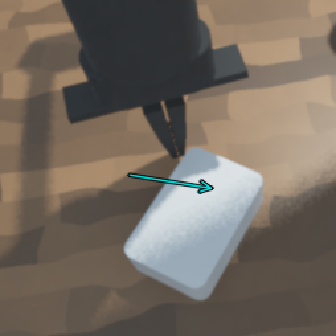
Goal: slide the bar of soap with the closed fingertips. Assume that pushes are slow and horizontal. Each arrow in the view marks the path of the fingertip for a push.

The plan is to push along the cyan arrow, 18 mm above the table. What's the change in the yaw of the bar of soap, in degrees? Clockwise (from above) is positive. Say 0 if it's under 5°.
33
